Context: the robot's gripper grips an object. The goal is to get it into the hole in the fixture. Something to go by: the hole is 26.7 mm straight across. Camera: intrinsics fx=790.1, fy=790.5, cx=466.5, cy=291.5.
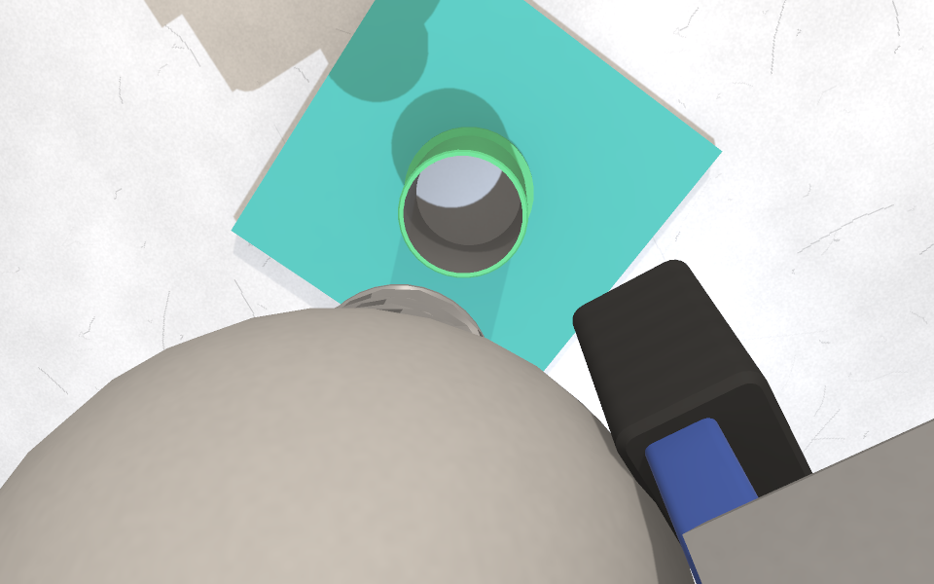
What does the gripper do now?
Swing the object's tail end 3.1° left, pivoting on its leading end. Move the object 4.4 mm right and 6.0 mm up in the image. Then guide it straight in.
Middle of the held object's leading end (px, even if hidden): (401, 370)
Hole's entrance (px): (462, 215)
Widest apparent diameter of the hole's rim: 119 px
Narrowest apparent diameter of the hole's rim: 116 px
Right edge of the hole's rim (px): (522, 216)
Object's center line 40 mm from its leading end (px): (366, 534)
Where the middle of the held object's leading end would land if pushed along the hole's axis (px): (443, 241)
